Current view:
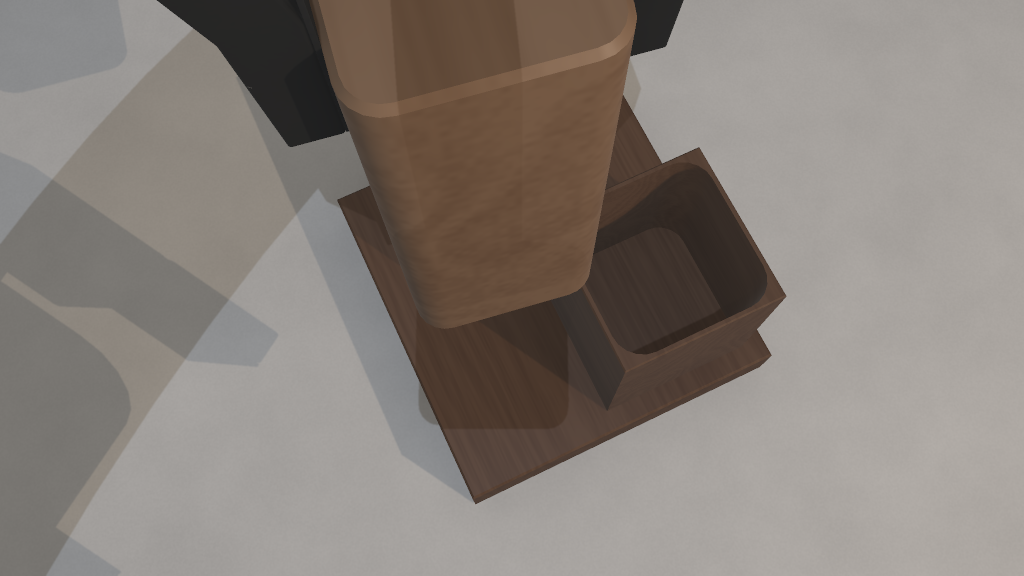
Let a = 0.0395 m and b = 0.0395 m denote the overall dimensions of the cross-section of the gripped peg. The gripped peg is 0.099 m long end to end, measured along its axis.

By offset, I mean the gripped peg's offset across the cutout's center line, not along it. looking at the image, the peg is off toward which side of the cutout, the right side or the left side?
the left side

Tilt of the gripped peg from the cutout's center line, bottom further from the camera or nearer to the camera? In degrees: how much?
1 degree nearer

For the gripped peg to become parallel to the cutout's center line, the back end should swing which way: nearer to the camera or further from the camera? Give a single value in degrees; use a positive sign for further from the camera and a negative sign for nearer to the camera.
-1

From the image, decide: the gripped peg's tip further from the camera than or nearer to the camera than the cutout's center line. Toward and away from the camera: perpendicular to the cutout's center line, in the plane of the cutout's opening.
Nearer

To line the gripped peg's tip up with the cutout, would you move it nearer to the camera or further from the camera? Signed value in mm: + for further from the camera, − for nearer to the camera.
11.0

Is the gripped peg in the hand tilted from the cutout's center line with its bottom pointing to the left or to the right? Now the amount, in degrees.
0 degrees

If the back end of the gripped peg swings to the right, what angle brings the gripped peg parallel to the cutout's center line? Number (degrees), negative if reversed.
0

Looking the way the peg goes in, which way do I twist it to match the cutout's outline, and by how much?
Counterclockwise, 9°

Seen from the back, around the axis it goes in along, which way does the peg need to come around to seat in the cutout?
Counterclockwise

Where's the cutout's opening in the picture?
[663, 255]

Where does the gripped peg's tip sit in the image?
[487, 231]

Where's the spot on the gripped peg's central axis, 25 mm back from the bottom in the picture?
[482, 186]

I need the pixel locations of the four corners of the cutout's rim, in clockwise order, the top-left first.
[550, 218], [697, 152], [779, 293], [627, 365]

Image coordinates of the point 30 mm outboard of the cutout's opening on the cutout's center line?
[682, 211]

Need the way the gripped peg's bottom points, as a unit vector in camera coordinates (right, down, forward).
[0.02, 0.31, 0.95]

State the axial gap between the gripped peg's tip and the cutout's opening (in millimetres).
26.7

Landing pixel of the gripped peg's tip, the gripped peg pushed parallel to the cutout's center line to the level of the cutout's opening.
[490, 269]

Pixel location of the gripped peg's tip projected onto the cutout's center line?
[679, 216]
